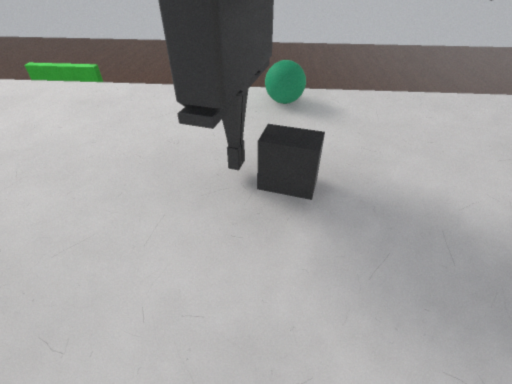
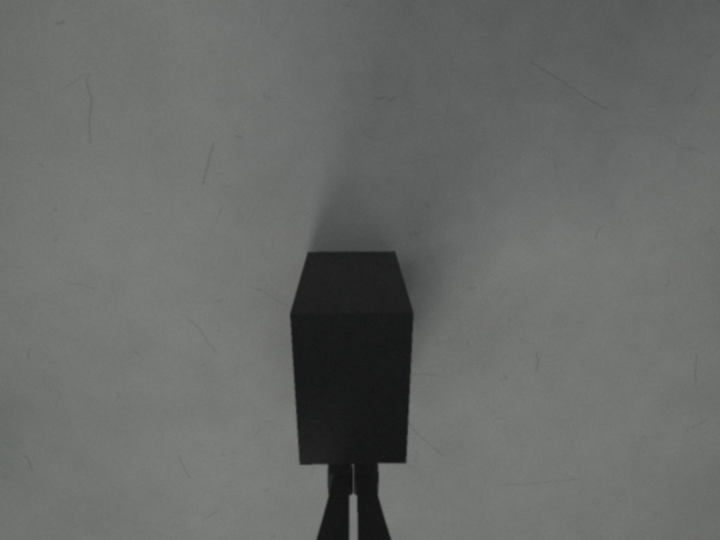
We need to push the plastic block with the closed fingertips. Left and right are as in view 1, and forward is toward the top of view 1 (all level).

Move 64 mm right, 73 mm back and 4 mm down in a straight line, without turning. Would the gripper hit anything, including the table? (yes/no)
yes
